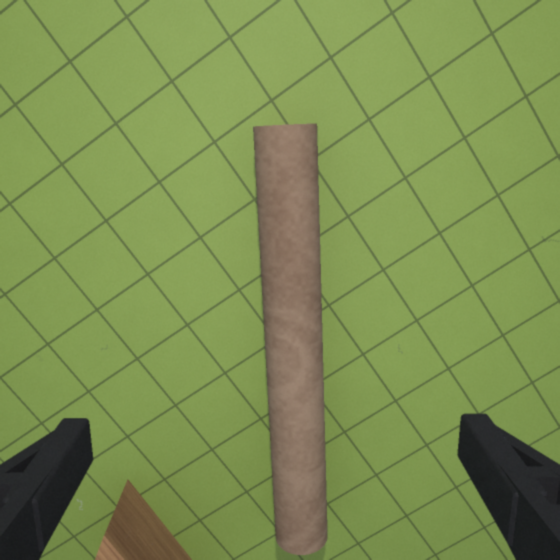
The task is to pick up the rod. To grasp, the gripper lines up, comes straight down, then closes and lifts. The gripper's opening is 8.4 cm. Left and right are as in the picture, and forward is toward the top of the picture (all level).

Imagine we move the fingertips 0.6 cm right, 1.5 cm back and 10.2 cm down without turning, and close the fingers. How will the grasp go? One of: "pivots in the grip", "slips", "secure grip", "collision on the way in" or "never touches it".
secure grip

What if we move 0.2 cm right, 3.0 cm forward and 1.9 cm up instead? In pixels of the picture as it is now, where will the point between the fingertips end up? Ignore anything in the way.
(287, 346)

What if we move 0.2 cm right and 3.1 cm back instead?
(284, 550)

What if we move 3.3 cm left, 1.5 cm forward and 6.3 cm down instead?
(175, 296)

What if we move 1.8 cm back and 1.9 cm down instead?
(275, 459)

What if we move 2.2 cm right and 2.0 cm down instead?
(359, 396)

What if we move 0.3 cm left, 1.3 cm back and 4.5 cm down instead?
(264, 397)

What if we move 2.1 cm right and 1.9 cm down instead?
(356, 398)
